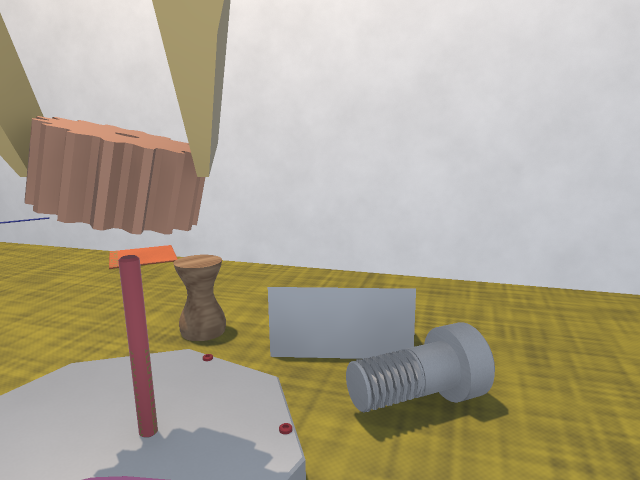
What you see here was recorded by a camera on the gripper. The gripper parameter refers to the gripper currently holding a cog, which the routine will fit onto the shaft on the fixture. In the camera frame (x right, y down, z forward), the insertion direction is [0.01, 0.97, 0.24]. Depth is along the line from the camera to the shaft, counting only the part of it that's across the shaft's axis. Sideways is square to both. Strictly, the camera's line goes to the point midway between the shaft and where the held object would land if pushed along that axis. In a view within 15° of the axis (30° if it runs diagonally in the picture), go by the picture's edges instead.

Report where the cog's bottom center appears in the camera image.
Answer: x=116, y=210
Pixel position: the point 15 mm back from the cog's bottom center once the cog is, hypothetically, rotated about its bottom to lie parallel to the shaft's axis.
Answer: x=110, y=158
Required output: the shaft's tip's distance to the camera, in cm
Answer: 15.7 cm
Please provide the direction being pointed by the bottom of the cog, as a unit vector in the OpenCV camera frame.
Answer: [-0.23, 0.95, 0.22]
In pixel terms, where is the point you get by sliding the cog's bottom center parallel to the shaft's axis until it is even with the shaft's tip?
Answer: x=122, y=260
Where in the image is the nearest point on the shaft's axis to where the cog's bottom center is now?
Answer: x=123, y=208
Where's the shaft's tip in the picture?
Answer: x=128, y=256
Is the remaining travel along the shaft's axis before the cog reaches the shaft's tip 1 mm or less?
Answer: no
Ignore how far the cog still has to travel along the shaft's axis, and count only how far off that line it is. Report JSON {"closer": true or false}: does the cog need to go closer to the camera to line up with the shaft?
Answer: {"closer": false}
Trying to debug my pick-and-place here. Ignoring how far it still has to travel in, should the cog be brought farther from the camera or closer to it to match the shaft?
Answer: Farther
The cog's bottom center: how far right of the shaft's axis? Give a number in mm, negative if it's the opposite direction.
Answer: -2
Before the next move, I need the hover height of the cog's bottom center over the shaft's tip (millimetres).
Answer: 15 mm
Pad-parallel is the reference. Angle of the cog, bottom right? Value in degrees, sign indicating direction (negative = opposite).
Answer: -13
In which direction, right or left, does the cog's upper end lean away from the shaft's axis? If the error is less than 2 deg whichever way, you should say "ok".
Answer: right
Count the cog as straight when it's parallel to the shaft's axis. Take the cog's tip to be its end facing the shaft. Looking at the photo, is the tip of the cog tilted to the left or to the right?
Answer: To the left.
